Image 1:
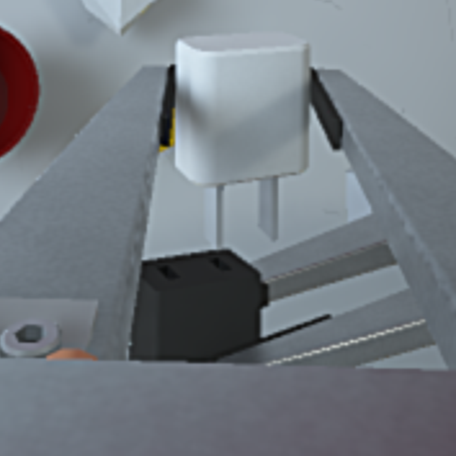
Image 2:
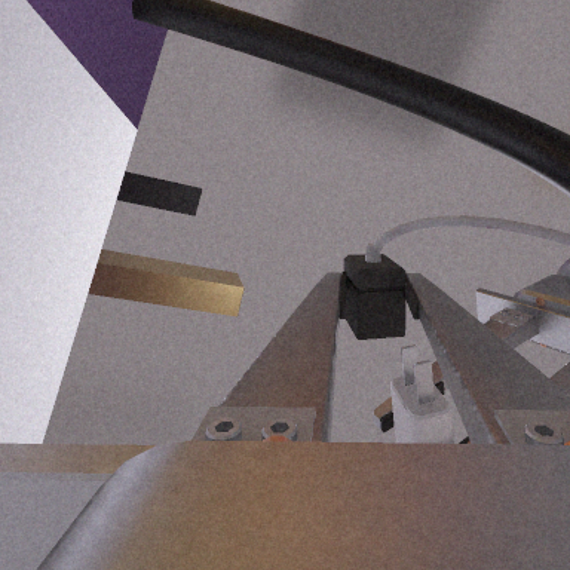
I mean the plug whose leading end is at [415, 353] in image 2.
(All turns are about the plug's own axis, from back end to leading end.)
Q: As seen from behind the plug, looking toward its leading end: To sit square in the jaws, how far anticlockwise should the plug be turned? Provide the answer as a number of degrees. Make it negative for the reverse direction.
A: -22
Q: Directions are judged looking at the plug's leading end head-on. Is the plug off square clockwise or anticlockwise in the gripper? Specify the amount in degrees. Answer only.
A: clockwise, 22°
